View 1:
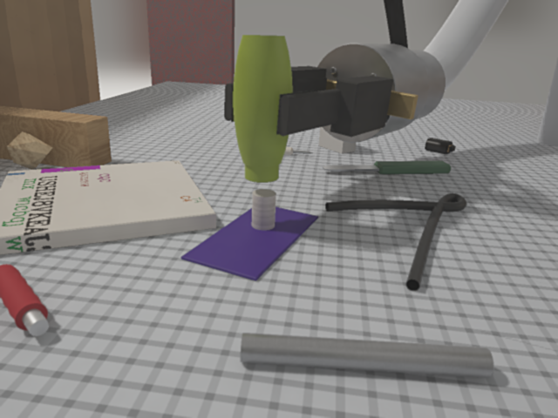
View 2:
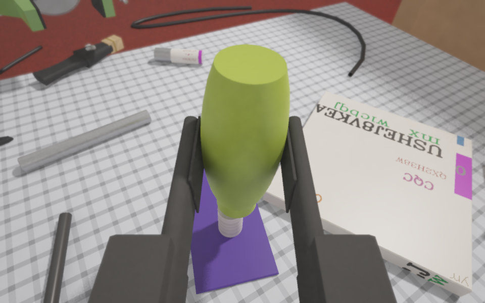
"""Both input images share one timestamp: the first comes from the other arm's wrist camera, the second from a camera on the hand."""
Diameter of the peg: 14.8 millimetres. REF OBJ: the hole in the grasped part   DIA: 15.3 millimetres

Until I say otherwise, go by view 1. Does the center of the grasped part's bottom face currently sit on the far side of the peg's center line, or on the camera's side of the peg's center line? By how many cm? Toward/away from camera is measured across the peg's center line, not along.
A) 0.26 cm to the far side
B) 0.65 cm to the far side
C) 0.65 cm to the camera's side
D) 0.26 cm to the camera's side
A
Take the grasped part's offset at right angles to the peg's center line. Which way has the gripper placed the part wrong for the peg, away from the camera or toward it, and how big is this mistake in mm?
Away from the camera, 2.6 mm.
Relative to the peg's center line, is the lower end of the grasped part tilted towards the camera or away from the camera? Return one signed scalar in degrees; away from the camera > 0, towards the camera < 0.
-1.0
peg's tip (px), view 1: [264, 192]
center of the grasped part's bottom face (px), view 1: [261, 177]
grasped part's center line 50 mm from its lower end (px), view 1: [262, 95]
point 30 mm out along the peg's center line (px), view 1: [266, 145]
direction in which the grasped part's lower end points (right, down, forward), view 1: [-0.02, 0.93, 0.36]
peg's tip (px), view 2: [230, 207]
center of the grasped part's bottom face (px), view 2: [236, 200]
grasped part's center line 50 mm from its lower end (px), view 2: [243, 135]
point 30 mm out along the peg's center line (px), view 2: [231, 176]
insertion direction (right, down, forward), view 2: [-0.04, 0.66, 0.75]
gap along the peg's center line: 0.90 cm
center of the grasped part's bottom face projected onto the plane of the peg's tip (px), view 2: [236, 209]
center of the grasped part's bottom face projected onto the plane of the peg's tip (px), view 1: [261, 191]
